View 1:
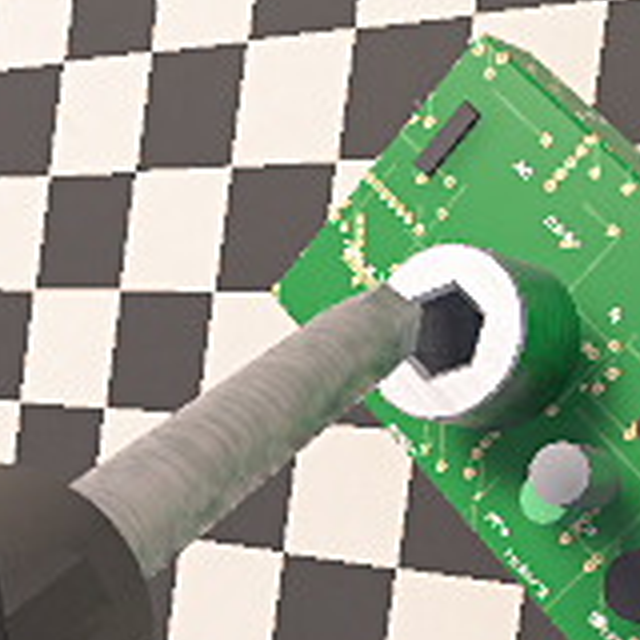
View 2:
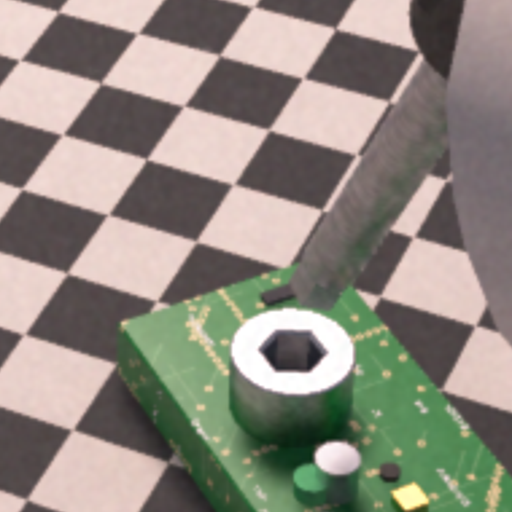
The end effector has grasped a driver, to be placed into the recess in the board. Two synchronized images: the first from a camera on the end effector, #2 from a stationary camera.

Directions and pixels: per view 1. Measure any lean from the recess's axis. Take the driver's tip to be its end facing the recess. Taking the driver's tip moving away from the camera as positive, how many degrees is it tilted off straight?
23°
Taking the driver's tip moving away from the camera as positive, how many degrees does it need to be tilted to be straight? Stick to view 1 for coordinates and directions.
-23°
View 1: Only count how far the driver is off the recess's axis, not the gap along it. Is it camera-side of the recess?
Yes.
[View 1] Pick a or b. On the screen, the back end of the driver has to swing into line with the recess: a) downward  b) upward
b
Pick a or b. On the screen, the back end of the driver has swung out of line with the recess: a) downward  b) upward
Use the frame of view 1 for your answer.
a
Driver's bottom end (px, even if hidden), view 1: (381, 324)
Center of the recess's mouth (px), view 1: (440, 331)
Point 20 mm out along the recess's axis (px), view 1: (328, 305)
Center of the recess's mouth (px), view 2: (292, 350)
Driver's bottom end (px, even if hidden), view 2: (316, 286)
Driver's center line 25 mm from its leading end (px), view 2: (357, 222)
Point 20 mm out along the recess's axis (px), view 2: (298, 253)
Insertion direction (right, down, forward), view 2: [0.04, 0.79, 0.61]
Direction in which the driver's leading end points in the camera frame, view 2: [-0.11, 0.44, 0.89]
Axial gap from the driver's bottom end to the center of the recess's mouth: 16 mm
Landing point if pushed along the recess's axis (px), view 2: (311, 362)
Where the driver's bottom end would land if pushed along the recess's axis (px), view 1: (468, 344)
